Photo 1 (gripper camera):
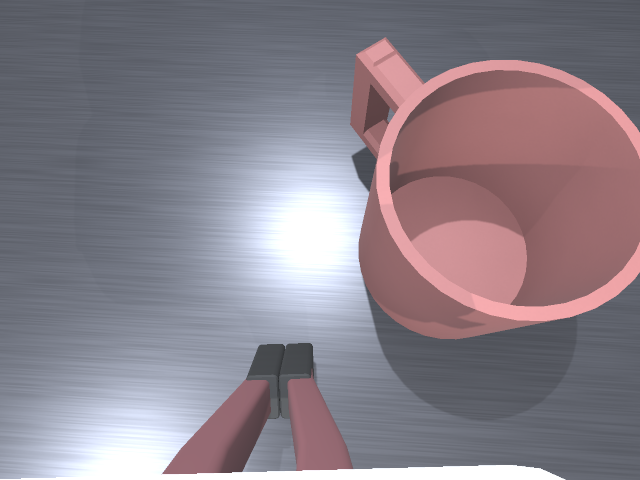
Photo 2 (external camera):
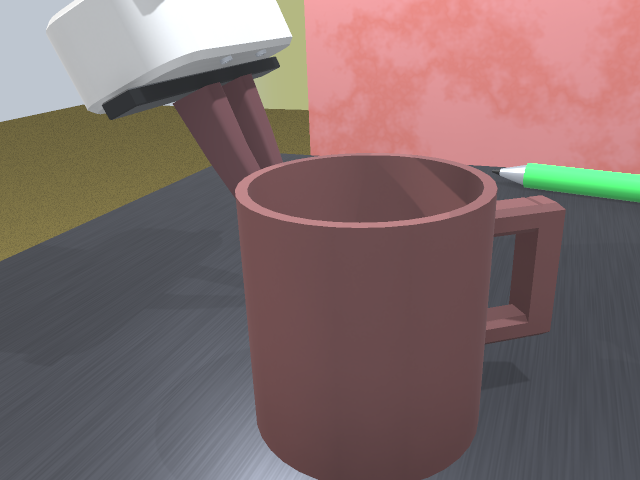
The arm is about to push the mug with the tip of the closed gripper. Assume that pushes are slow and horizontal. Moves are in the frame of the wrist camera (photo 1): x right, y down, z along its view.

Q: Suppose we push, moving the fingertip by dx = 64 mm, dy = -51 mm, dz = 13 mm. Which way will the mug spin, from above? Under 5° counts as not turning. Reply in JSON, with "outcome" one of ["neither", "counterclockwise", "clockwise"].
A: {"outcome": "neither"}
